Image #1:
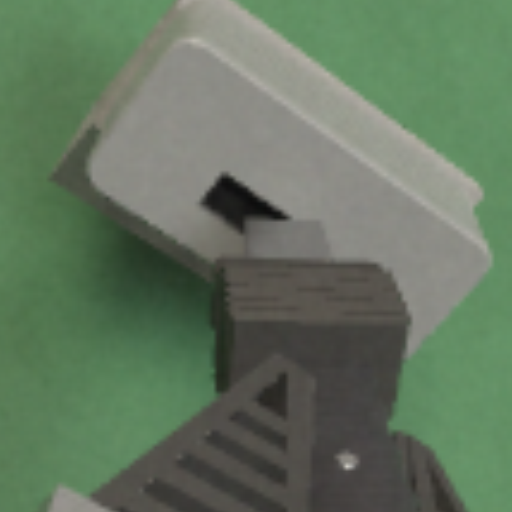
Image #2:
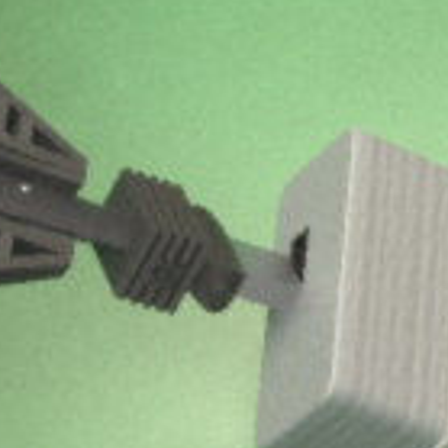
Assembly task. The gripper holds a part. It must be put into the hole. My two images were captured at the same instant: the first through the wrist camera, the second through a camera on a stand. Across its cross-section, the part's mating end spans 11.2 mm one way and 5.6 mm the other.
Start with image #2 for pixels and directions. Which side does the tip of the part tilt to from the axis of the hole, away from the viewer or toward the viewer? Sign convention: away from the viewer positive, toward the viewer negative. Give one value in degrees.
6
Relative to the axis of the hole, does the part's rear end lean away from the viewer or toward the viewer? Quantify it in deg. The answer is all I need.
6° toward
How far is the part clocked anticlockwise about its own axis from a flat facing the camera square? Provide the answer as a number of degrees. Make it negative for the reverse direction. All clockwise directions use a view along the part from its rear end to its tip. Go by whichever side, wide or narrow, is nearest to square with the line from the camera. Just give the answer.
-25
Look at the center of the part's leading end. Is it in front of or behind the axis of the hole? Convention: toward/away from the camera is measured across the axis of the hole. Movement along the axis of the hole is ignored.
in front
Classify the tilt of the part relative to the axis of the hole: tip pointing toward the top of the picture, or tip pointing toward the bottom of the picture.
up
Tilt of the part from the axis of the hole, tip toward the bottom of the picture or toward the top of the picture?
up
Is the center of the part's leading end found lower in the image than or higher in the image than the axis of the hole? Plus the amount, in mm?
4 mm lower
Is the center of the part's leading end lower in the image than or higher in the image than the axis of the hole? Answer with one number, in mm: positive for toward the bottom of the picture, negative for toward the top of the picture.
4
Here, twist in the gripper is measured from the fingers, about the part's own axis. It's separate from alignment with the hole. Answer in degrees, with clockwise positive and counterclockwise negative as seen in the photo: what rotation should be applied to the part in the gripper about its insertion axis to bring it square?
+31°
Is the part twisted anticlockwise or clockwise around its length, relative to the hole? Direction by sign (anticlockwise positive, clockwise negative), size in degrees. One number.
31
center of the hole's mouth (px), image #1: [244, 211]
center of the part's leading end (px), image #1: [280, 235]
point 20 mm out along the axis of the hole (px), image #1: [240, 274]
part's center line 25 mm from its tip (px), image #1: [303, 326]
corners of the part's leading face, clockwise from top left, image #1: [245, 217], [318, 220], [314, 253], [242, 250]
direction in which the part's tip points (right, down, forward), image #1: [-0.18, -0.48, 0.86]
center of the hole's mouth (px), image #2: [297, 261]
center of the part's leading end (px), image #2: [287, 284]
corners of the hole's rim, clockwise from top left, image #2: [291, 242], [308, 228], [302, 280], [286, 294]
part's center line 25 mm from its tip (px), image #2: [168, 246]
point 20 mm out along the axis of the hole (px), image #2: [201, 222]
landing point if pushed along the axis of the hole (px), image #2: [296, 287]
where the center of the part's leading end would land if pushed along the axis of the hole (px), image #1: [280, 230]
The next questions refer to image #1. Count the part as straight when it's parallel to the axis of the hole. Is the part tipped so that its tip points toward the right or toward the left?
Its tip points toward the left.
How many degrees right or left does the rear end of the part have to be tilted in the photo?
7° left.
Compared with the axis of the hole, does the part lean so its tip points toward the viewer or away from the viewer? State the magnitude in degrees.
2° toward
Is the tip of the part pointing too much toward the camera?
Yes
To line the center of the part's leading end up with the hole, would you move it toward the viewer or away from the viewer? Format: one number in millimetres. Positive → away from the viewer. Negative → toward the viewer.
-3
